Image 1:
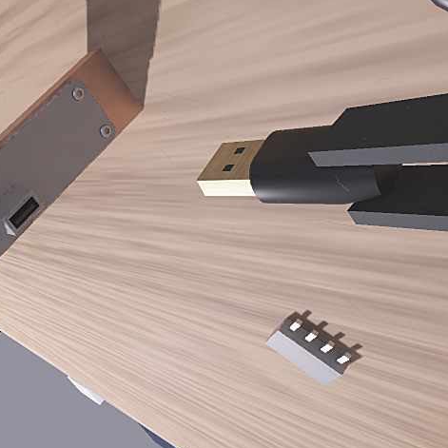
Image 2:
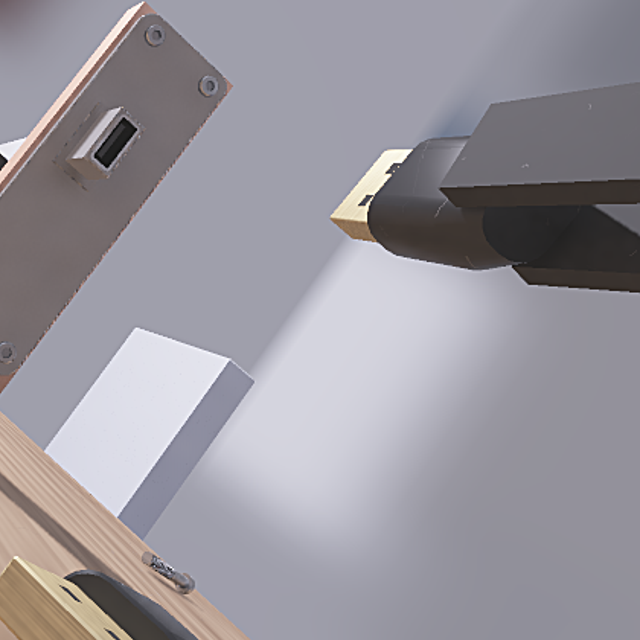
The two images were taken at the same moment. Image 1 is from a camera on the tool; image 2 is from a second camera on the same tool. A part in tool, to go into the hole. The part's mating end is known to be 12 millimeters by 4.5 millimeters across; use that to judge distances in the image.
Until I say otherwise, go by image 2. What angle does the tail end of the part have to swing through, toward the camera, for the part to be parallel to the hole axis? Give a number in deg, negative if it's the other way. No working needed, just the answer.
-10.9
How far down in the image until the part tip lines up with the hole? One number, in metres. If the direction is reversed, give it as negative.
-0.0131
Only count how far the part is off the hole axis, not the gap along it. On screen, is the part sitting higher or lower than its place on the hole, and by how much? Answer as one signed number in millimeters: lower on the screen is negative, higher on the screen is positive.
-13.1 mm
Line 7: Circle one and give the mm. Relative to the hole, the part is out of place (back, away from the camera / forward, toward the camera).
Forward, toward the camera, 1.9 mm
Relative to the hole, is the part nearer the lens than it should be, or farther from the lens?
Nearer
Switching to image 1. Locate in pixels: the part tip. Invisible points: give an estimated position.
(213, 169)
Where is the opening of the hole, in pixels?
(24, 212)
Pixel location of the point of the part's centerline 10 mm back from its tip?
(258, 167)
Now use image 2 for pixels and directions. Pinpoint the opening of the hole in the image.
(115, 142)
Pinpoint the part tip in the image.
(369, 194)
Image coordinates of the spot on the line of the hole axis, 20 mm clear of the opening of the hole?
(152, 136)
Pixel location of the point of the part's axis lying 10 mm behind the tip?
(410, 197)
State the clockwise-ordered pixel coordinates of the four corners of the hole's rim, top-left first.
(123, 116), (137, 129), (107, 169), (92, 156)
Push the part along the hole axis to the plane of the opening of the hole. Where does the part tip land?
(112, 198)
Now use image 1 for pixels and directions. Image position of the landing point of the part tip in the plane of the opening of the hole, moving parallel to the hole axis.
(30, 176)
